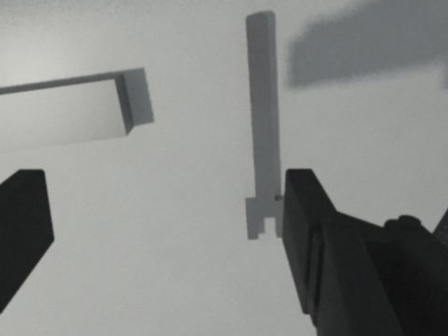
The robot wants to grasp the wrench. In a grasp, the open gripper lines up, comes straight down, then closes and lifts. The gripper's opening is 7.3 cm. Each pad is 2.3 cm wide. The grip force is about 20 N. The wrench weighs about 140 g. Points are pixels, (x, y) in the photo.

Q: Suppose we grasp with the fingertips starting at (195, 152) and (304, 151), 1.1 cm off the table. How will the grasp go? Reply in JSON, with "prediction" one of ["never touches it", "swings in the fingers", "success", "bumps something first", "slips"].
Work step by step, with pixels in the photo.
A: Way in: clear.
Between the pads: nothing. They close 0.3 cm short of it.
Answer: {"prediction": "never touches it"}
